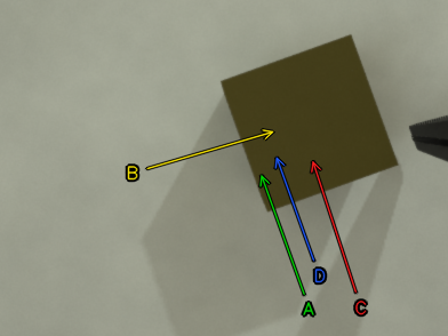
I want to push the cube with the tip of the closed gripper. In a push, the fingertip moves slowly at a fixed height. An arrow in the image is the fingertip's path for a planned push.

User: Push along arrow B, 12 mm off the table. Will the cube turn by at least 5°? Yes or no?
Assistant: No
